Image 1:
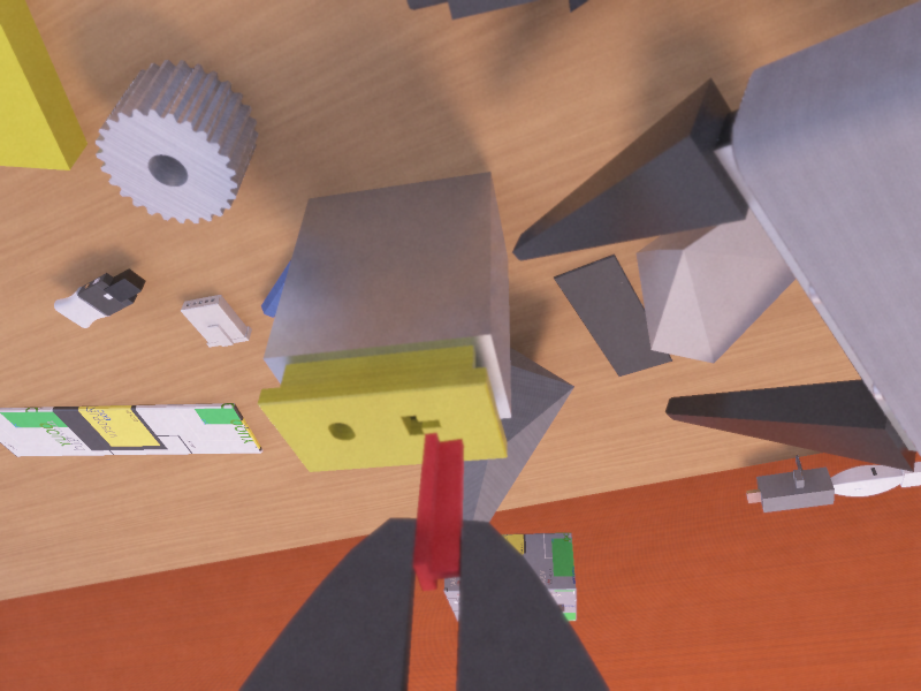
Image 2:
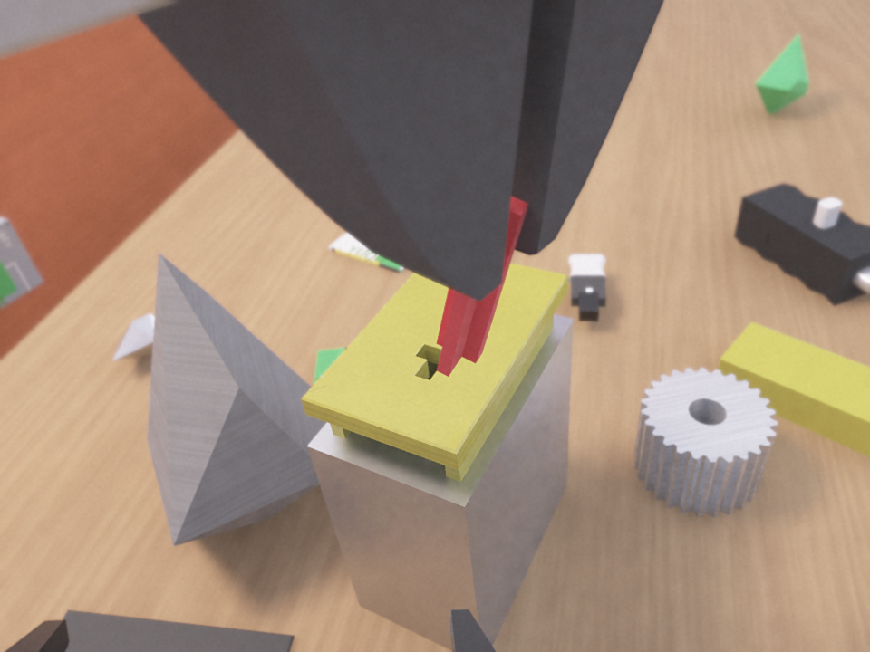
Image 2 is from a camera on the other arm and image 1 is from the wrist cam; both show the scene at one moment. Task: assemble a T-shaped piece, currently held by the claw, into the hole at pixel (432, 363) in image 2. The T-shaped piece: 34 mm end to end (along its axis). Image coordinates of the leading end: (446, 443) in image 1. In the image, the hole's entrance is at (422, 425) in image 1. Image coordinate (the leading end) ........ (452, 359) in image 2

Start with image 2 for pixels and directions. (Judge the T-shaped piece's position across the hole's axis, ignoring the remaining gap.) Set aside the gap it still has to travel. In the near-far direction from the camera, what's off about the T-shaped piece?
It's too near the camera.
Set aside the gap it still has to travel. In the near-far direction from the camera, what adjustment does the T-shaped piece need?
Move it farther from the camera.
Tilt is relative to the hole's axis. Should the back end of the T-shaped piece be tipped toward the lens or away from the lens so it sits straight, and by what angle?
Away from the lens, 13°
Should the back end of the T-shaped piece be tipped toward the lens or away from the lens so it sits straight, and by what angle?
Away from the lens, 13°
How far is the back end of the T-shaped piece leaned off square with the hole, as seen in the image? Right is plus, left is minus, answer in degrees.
12°
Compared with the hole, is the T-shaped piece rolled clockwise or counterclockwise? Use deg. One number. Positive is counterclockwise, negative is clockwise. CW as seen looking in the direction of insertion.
1
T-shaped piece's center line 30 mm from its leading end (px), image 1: (439, 556)
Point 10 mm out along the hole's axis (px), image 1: (419, 461)
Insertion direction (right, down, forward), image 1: [0.03, -0.77, 0.64]
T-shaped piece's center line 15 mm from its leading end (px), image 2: (467, 301)
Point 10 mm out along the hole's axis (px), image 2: (427, 323)
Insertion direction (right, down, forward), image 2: [0.10, 0.77, 0.64]
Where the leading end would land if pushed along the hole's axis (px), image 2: (457, 407)
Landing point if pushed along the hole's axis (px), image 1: (448, 399)
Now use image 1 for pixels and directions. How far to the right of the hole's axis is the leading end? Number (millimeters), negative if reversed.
5.6
